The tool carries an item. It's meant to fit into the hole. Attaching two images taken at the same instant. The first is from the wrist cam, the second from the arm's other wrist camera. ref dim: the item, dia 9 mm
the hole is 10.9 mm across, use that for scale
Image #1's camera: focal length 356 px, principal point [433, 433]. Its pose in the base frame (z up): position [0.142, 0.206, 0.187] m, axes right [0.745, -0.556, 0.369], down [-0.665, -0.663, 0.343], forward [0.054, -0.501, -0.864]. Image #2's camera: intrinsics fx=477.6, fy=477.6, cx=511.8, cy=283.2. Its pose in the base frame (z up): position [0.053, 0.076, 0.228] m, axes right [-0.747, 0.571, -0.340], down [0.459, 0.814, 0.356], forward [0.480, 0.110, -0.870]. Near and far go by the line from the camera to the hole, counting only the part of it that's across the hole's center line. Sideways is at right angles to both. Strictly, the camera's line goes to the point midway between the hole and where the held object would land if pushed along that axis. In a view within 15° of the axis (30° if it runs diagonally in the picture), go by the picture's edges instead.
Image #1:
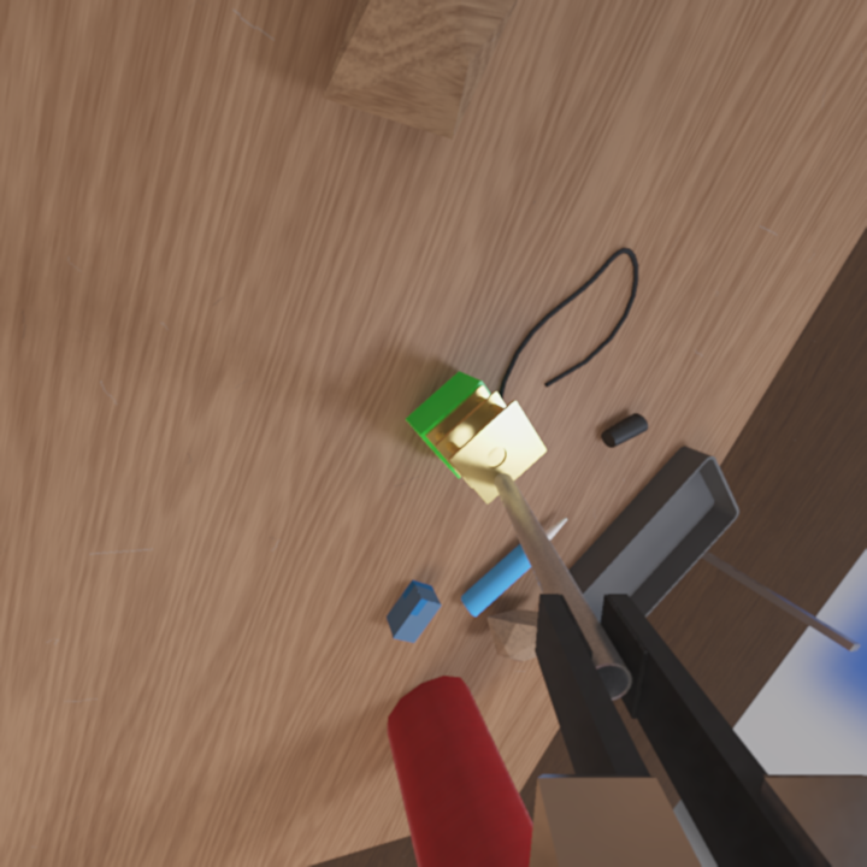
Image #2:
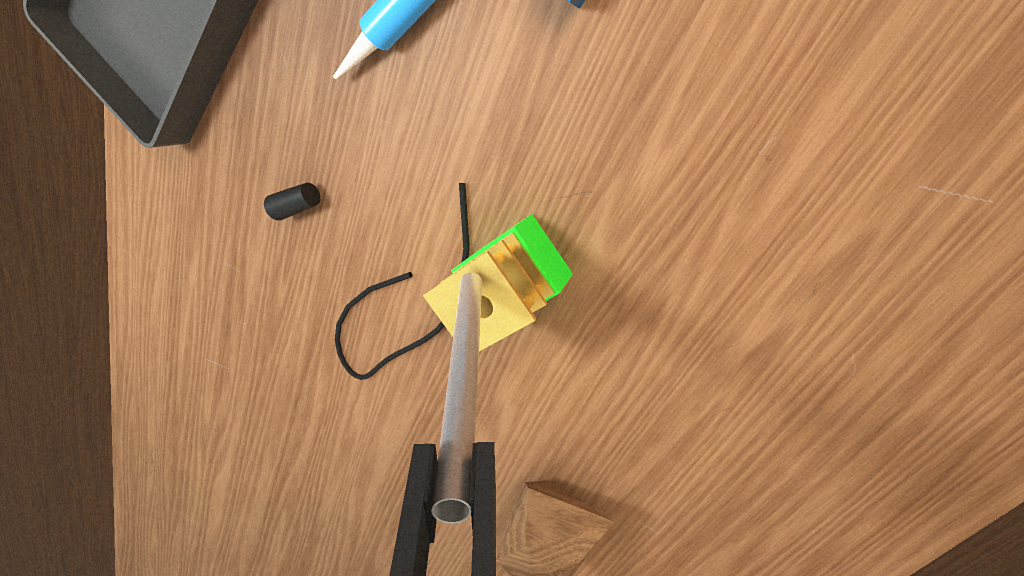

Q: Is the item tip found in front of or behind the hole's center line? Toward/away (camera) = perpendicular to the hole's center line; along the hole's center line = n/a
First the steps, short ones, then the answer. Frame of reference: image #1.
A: Image #1: tip at [503, 481], hole at [497, 457]
Image #2: tip at [471, 281], hole at [481, 306]
Let g be the gap along the axis, d the offset away from image #1's camera, and s the offset downward in image #1
s ≈ 7.0 mm
In image #1 it looks 9.4 mm out along the axis: 0.65 g + 0.76 d - 0.02 s = 9.4
In image #2 it looks -10.1 mm across the axis (right is positive): -1.0 d + 0.02 s = -10.1
Solving: g = 2.7 mm, d = 10.2 mm
=> Behind
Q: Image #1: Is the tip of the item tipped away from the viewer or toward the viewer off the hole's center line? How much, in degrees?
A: 21° away
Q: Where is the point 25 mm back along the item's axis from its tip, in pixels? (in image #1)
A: [515, 504]
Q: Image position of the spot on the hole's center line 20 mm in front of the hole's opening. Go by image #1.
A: [522, 476]
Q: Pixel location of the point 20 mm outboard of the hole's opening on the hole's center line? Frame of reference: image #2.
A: [460, 327]
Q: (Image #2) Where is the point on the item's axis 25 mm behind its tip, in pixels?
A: [468, 315]
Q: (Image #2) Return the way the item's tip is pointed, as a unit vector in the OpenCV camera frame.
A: [-0.03, -0.50, 0.87]
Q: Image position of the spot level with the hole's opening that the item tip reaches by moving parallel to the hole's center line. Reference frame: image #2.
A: [474, 279]
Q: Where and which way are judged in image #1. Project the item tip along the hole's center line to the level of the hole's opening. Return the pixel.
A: [500, 479]
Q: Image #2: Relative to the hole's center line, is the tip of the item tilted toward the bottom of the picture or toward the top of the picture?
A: Up
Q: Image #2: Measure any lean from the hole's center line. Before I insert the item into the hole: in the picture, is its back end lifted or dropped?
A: Dropped
